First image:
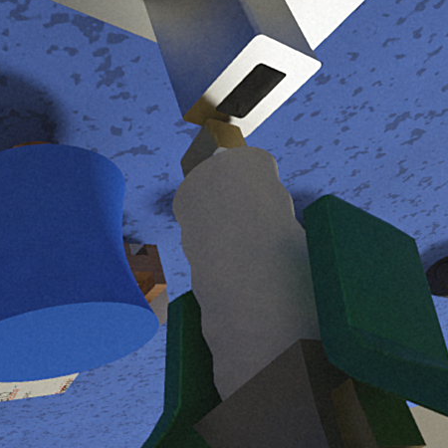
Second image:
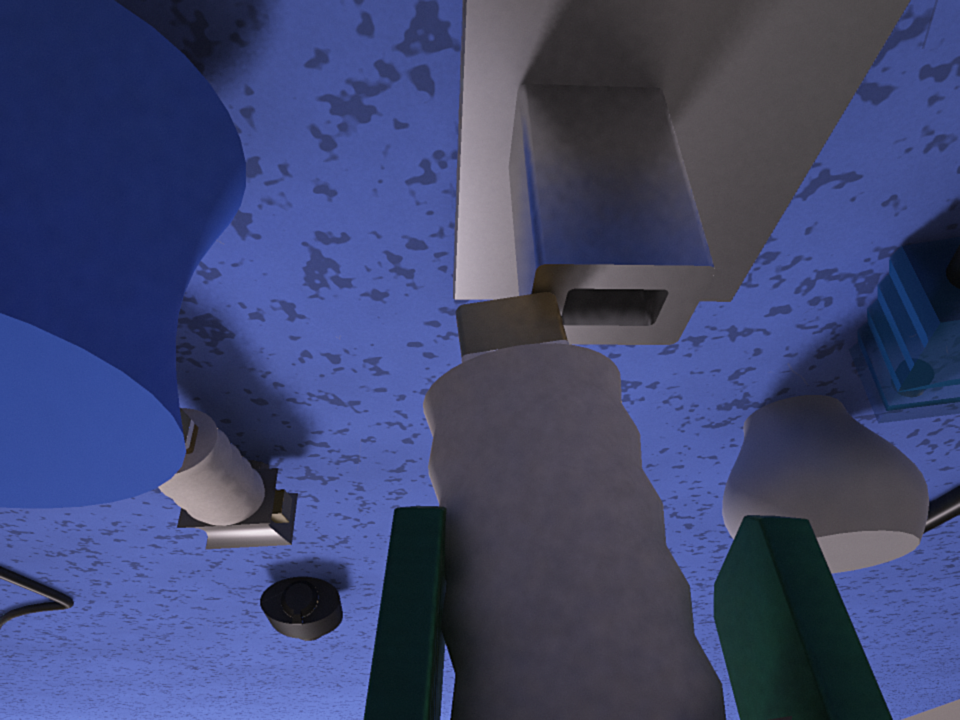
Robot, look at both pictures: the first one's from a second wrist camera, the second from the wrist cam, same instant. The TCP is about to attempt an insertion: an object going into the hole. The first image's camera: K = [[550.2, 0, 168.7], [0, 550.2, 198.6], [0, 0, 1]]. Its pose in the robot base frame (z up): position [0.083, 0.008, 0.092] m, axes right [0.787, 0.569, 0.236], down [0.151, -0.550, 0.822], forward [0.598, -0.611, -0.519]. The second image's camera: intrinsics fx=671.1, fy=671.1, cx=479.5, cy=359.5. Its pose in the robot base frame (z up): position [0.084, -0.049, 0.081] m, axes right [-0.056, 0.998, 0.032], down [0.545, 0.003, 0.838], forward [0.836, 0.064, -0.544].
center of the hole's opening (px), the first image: [250, 92]
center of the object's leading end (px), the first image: [208, 144]
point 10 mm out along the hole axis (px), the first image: [271, 139]
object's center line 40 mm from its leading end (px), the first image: [279, 357]
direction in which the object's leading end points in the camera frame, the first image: [-0.18, -0.75, 0.64]
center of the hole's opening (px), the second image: [612, 308]
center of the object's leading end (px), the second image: [506, 317]
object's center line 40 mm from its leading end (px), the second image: [584, 702]
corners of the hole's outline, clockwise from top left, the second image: [568, 288], [670, 289], [653, 325], [558, 325]
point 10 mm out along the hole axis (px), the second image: [626, 383]
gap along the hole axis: 1.0 mm
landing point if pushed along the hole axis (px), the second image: [505, 310]
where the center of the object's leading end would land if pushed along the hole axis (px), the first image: [207, 139]
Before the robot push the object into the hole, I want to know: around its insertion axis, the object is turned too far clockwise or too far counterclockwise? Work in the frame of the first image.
Too far counterclockwise
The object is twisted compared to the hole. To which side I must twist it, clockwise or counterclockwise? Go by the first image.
Clockwise
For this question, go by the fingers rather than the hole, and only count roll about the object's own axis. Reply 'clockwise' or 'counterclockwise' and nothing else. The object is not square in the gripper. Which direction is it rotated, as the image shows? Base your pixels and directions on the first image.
counterclockwise
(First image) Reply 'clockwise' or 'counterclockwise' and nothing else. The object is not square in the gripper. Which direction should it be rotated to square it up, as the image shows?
clockwise
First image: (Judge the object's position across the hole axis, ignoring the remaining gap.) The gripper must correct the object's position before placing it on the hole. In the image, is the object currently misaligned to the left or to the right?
To the left
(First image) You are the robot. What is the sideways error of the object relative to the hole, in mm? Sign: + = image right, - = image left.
-9.5 mm
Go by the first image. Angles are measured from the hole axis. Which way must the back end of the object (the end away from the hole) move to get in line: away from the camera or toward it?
Away from the camera
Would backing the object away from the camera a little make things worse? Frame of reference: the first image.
Yes
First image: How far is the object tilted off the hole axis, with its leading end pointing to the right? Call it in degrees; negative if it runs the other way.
0.4
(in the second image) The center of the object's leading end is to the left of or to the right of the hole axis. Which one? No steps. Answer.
left
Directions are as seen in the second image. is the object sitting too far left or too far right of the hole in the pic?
too far left
